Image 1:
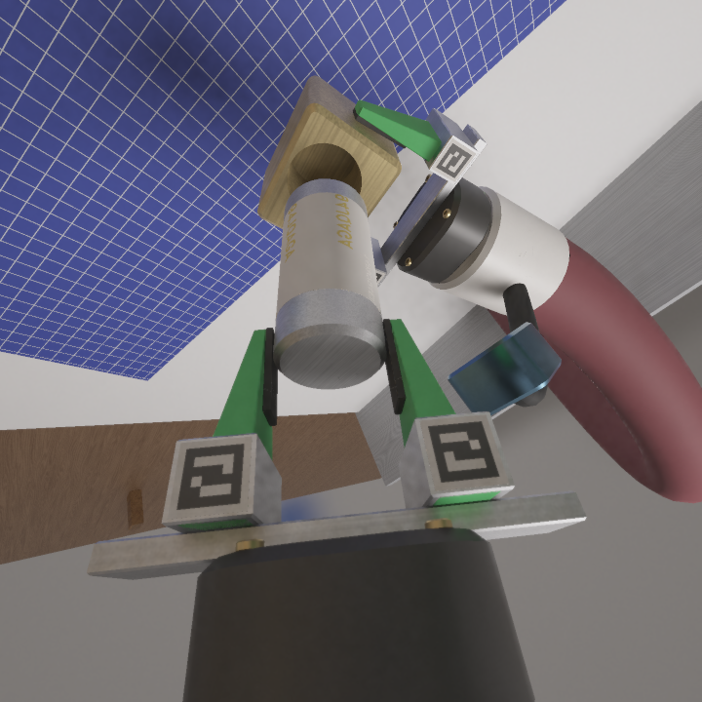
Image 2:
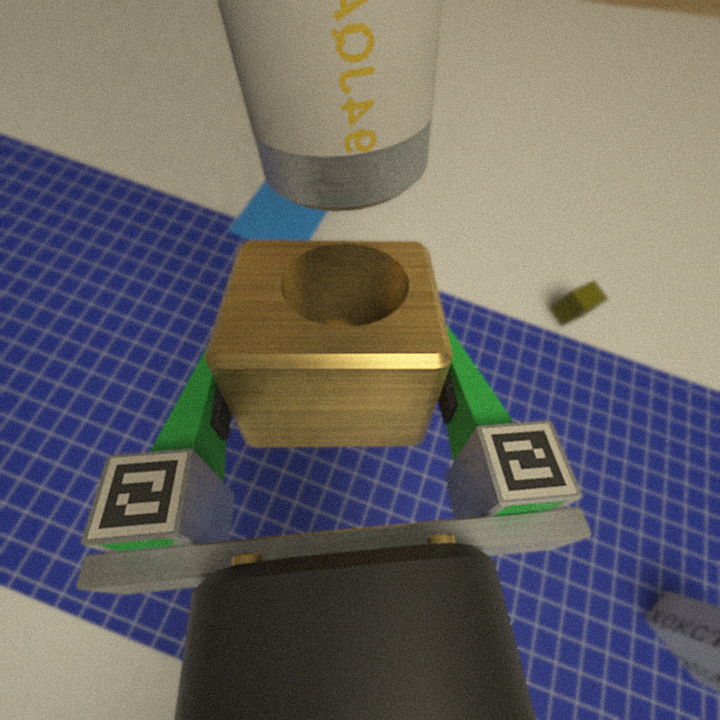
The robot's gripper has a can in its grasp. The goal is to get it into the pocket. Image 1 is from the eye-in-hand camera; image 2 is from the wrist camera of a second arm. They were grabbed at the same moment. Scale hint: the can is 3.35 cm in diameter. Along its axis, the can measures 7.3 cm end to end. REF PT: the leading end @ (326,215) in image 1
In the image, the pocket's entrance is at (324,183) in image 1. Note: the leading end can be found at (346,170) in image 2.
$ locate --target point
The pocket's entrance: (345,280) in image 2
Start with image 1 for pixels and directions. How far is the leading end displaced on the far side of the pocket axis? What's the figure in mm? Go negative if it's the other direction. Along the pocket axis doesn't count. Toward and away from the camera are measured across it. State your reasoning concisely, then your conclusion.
Image 1: leading end at (326,215), pocket at (324,183)
Image 2: leading end at (346,170), pocket at (345,280)
Let g be the gap along the axis, d the offset away from image 1's camera, and s the offset to the right in image 1
s ≈ 0.1 mm
In image 1 it looks 11.8 mm out along the axis: 0.42 g + 0.91 d = 11.8
In image 2 it looks 22.6 mm out along the axis: 0.77 g - 0.33 d - 0.54 s = 22.6
Solving: g = 29.2 mm, d = -0.5 mm
Answer: -0.5

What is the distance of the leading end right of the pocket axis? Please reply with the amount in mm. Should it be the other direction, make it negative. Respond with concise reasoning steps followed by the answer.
Leading end at (326,215), pocket at (324,183)
Gap along the axis ≈ 29.1 mm
Pushed straight in, it lands at (324,182)
Its miss has a component of 0.3 px right
Scale that way ≈ 2.17 px/mm
Offset = 0.3 / 2.17 = 0.1 mm
Answer: 0.1

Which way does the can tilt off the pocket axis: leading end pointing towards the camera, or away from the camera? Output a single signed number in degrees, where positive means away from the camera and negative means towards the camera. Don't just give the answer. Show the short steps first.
If it were straight, the can would be seen about 29° from end-on
It's seen about 34° from end-on
Its back end leans 34 - 29 = 5° away from the camera, so its leading end points towards the camera
Answer: -5
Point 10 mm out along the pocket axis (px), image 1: (325,194)
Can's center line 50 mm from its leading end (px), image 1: (328,306)
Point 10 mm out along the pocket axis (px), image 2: (344,249)
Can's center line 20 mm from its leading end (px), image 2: (335,50)
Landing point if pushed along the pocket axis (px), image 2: (347,280)

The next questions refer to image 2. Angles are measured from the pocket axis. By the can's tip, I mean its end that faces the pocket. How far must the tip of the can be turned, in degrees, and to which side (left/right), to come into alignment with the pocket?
4 degrees, left
